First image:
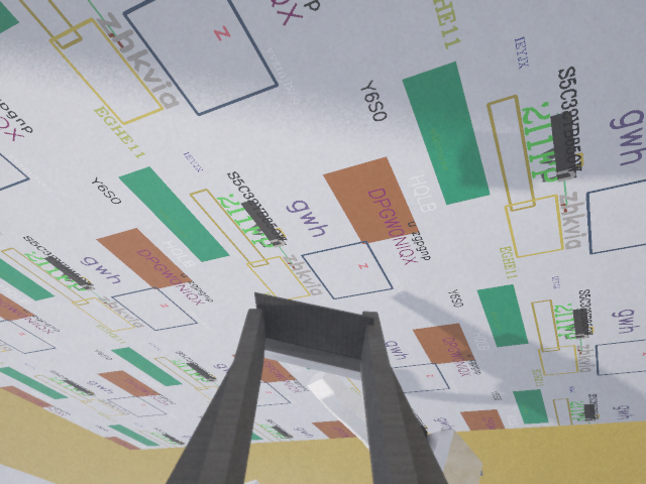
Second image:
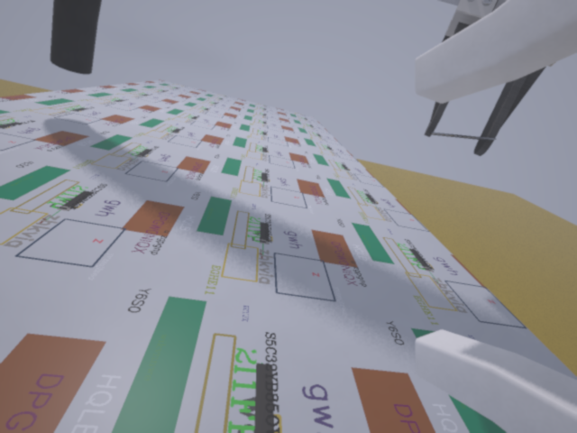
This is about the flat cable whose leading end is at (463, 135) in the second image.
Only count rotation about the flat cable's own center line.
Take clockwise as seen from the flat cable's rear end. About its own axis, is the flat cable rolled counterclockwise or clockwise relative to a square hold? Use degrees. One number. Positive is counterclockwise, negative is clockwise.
-15

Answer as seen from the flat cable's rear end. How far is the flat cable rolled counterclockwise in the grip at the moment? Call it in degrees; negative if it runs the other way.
-15

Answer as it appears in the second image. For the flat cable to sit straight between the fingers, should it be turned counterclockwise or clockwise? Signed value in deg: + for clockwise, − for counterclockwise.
15

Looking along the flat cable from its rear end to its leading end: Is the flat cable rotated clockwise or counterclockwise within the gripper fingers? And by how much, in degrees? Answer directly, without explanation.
clockwise, 15 deg
